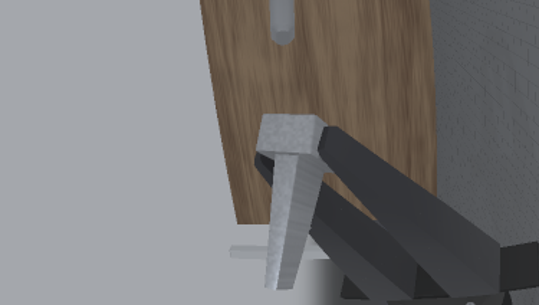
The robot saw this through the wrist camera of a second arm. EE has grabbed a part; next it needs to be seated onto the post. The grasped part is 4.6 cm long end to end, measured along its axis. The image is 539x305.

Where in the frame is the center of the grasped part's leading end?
[306, 127]

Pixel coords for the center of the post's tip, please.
[282, 38]

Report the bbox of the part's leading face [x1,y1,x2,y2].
[261, 113, 347, 140]

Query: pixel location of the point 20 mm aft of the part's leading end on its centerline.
[295, 196]

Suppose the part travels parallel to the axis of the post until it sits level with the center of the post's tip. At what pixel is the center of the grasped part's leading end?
[302, 33]

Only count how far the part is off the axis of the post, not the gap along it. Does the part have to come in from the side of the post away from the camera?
No

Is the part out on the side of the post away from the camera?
No

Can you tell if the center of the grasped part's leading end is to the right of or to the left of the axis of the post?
Right

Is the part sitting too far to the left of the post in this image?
No

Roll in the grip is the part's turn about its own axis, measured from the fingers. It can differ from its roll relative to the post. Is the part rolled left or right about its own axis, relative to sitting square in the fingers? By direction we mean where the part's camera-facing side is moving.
Right

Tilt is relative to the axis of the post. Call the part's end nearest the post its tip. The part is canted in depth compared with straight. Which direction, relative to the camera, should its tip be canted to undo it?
Toward the camera

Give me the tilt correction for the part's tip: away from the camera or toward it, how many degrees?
Toward the camera, 7°

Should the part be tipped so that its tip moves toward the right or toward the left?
Its tip should move toward the left.

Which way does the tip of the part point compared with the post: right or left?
Right

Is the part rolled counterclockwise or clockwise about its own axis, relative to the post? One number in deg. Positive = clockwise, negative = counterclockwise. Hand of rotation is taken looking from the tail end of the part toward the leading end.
-27

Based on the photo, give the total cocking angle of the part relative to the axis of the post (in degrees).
13
